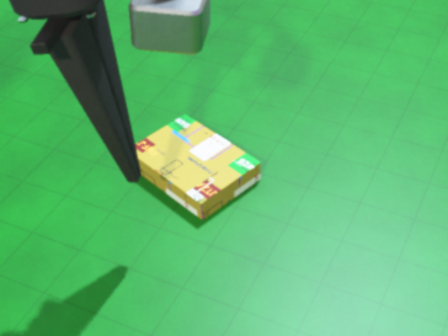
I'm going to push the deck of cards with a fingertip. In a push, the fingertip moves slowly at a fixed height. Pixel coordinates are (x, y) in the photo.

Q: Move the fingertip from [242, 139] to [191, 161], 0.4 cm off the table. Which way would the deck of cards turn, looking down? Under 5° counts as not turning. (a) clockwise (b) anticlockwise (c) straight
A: b
